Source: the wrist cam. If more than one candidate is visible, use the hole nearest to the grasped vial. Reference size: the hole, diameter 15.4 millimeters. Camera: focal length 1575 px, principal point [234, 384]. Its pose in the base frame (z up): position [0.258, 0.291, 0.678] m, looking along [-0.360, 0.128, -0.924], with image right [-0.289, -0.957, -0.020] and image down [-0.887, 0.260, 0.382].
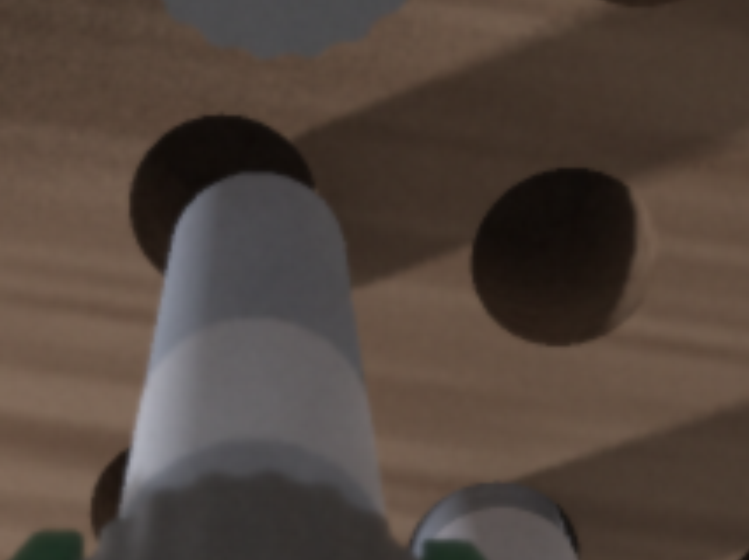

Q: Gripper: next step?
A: Shift the grasped vial 3.0 mm left and 2.7 mm closer to the camera. Then slide it straight in.

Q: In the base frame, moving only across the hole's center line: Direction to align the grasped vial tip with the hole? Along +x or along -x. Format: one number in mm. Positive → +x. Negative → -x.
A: 3.6

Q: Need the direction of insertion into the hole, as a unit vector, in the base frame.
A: [0.00, 0.00, -1.00]

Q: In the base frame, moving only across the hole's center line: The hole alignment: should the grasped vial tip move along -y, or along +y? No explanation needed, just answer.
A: +y

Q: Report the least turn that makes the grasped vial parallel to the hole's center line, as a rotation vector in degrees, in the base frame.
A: [0, 0, 0]
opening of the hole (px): [223, 207]
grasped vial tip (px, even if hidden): [258, 253]
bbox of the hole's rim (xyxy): [129, 114, 317, 297]
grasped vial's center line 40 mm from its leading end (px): [253, 467]
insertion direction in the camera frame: [0.02, -0.38, 0.92]
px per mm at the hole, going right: 12.2
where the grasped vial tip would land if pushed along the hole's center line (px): [258, 241]
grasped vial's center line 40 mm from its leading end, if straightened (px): [253, 467]
